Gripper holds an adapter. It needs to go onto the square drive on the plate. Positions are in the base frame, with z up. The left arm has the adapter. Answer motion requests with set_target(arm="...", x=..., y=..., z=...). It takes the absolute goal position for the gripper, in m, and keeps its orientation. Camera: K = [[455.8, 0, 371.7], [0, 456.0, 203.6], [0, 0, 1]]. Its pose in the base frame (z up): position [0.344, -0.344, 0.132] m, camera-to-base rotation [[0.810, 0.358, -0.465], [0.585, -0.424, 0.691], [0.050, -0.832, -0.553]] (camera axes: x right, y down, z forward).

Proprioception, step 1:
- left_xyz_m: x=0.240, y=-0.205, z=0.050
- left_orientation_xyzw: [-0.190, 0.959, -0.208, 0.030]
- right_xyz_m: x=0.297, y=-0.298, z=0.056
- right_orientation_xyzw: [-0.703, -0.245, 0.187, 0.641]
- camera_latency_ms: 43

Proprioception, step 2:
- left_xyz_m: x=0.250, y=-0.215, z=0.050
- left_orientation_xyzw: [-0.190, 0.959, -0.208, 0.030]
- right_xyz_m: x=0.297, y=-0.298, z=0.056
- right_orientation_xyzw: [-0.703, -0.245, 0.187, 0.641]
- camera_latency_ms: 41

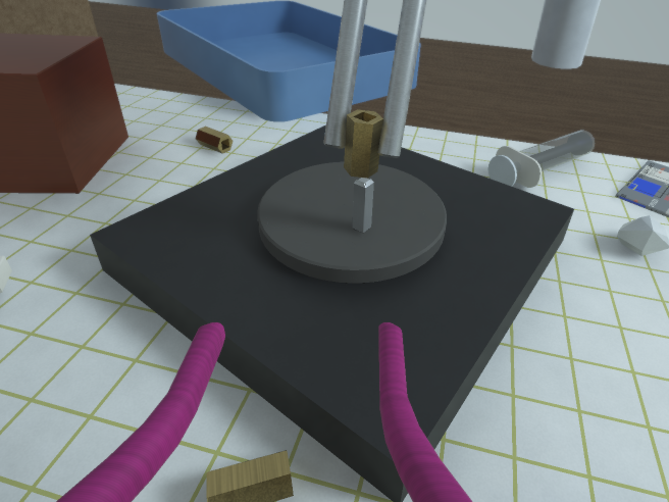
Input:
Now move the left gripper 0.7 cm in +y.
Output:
set_target(arm="left", x=0.250, y=-0.208, z=0.050)
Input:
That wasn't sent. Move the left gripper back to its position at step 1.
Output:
set_target(arm="left", x=0.240, y=-0.205, z=0.050)
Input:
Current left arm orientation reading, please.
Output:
[-0.190, 0.959, -0.208, 0.030]
